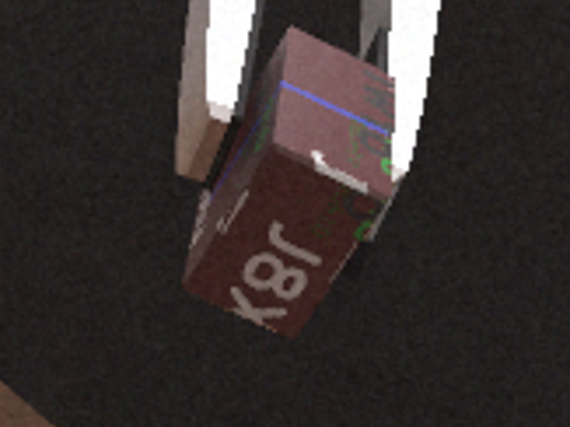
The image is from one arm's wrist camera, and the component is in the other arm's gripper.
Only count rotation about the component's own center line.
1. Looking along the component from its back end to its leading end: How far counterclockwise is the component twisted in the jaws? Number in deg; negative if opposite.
7
